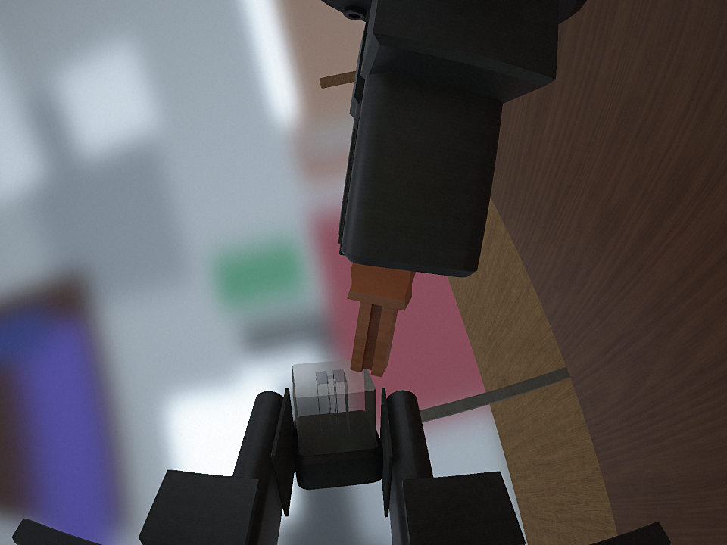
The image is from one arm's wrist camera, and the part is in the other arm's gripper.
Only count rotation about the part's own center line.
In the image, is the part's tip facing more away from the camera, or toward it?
away

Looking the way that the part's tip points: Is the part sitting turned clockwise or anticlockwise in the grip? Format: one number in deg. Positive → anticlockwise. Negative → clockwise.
-19

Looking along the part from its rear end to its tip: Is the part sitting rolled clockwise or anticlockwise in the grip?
clockwise
